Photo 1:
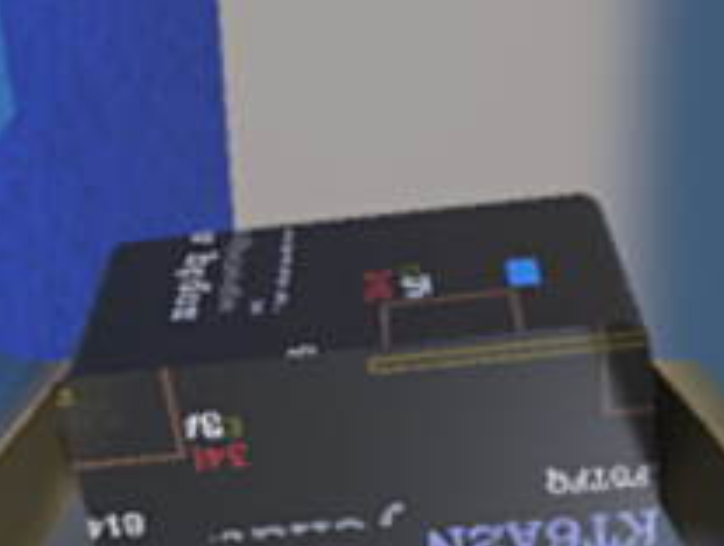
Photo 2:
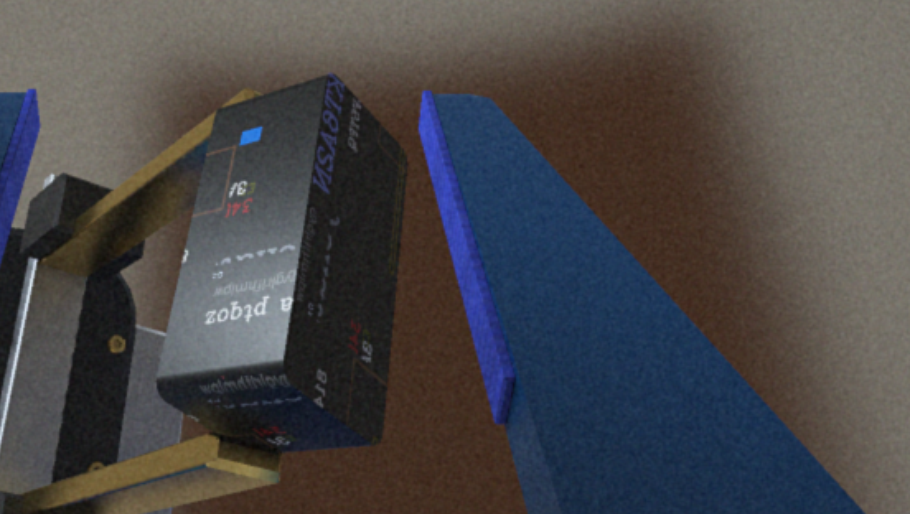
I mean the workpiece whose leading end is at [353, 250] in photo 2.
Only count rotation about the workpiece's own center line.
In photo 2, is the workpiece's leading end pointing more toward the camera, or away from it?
toward
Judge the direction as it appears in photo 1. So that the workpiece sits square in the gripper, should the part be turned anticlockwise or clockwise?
clockwise
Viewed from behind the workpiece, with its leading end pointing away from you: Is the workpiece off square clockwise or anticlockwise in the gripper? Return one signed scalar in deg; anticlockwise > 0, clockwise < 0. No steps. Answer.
7
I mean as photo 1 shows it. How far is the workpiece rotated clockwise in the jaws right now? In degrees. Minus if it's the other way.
-7
